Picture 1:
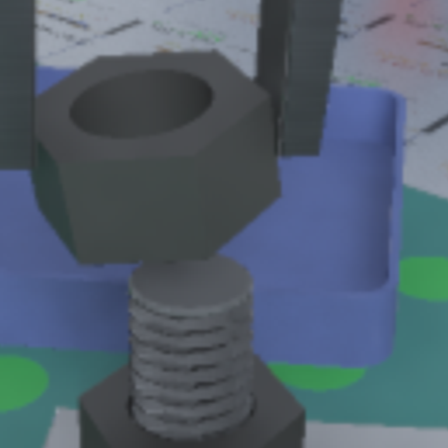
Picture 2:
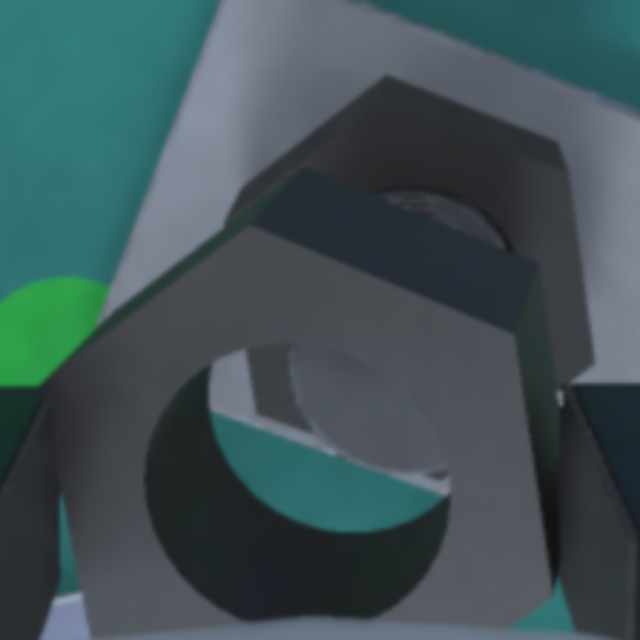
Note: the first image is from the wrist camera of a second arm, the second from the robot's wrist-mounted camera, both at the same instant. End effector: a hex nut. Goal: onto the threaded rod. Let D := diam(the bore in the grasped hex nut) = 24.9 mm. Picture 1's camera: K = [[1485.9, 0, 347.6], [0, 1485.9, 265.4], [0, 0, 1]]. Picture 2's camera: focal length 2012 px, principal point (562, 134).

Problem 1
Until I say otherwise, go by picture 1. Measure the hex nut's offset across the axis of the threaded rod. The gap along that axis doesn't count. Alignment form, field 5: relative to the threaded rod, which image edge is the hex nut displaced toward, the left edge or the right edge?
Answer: Left edge
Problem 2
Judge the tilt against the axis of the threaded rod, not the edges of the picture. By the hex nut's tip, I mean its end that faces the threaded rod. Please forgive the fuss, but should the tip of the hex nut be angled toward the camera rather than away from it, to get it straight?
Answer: Yes
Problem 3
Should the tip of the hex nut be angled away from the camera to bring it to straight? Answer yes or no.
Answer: no
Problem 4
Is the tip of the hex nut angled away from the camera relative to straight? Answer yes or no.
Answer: yes
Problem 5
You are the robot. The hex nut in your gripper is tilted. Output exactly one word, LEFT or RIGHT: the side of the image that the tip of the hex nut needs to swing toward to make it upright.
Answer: LEFT
